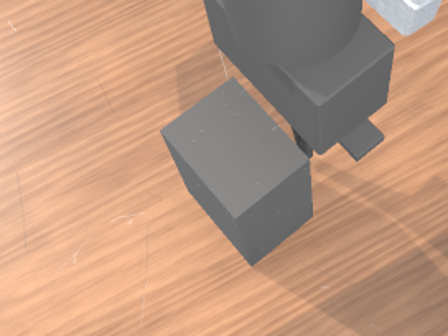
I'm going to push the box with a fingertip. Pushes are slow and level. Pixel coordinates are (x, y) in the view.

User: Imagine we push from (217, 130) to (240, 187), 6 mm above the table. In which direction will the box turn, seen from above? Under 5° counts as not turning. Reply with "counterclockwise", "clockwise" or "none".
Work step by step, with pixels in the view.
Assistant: In the view, it goes mostly down.
The center of mass is at (242, 177). Projected to the push's height, it's at (249, 200).
The push's line passes through the center of mass.
Pushing down, through the center of mass, slides it with almost no turn.
Answer: none
